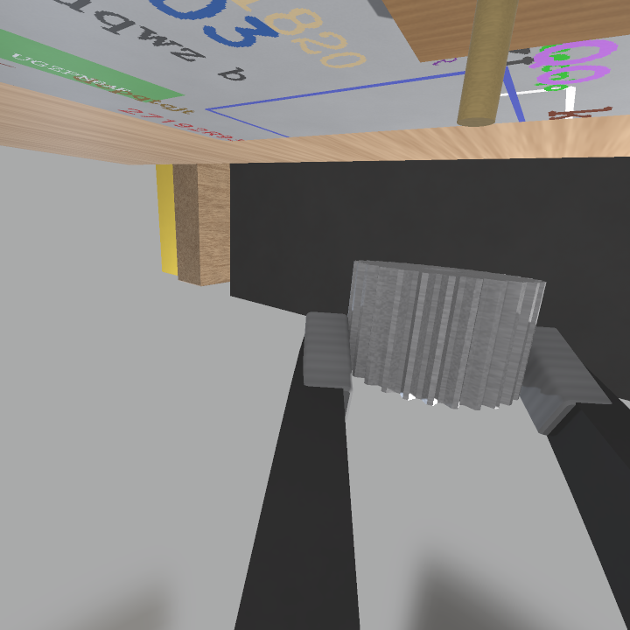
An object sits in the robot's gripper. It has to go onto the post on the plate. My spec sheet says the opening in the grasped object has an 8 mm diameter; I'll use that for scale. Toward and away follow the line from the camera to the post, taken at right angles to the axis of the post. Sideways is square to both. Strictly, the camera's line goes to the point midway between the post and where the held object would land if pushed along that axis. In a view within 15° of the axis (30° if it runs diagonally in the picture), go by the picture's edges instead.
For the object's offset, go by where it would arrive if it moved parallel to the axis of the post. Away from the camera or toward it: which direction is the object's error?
Toward the camera.
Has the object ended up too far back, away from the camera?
No
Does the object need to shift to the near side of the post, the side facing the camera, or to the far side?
far
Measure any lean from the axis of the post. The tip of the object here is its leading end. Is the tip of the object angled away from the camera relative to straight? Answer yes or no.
yes
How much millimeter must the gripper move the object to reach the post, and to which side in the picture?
1 mm to the right
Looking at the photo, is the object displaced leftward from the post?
Yes
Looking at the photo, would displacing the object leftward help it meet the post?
No
